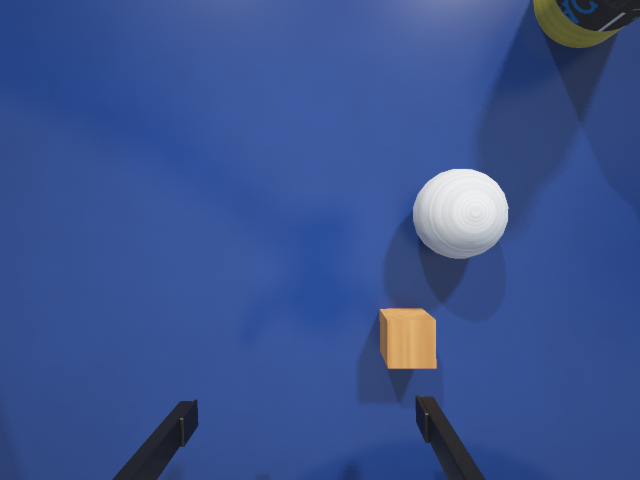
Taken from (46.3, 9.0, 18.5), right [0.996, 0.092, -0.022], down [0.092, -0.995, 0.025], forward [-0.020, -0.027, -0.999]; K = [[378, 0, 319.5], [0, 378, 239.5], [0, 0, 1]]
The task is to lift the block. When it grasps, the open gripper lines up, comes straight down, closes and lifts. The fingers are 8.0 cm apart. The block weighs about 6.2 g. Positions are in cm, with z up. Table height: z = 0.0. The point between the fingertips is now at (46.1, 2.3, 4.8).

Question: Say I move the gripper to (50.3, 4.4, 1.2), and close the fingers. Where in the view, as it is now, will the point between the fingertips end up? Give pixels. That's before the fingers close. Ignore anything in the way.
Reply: (407, 337)

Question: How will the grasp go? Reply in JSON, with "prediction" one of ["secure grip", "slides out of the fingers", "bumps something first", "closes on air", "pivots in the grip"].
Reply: {"prediction": "secure grip"}

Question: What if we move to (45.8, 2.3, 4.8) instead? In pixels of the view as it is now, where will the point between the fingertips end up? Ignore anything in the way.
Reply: (300, 410)
